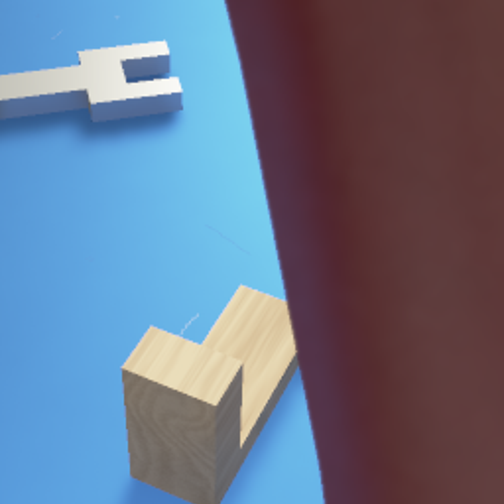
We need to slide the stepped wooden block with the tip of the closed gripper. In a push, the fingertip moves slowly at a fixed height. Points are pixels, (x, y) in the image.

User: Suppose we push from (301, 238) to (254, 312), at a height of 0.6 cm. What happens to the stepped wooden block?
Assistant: It slides along with almost no turn.
